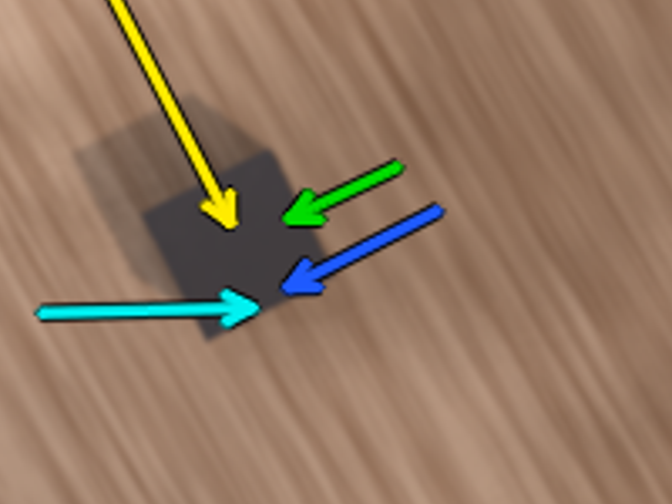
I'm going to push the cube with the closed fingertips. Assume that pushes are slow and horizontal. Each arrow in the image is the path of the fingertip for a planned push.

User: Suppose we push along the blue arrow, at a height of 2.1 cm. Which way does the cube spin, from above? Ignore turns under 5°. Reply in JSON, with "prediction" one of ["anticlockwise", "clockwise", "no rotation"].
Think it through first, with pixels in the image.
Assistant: The push goes from (437, 211) to (288, 287).
In the image, it goes mostly left.
The center of mass is at (242, 243).
The push's line passes below the center of mass.
Pushing left, below the center of mass, turns it clockwise.
Answer: {"prediction": "clockwise"}
